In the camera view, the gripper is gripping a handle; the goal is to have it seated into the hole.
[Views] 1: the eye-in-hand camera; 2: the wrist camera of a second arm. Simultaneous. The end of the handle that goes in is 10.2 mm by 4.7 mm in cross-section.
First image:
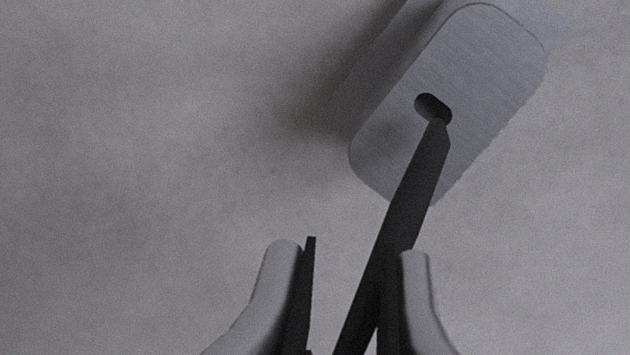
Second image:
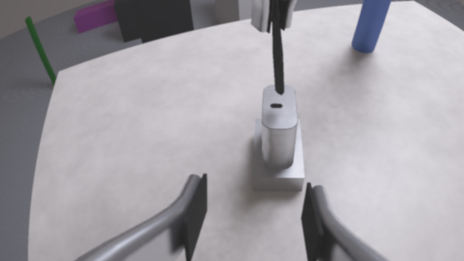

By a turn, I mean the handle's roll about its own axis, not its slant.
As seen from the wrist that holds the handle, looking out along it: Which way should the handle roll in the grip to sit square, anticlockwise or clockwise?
clockwise
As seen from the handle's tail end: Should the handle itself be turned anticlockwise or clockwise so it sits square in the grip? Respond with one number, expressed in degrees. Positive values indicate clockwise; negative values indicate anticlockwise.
22.9
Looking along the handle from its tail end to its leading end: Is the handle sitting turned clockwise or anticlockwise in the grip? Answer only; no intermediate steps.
anticlockwise
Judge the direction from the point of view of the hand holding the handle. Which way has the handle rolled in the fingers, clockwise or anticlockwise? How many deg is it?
anticlockwise, 22.9°
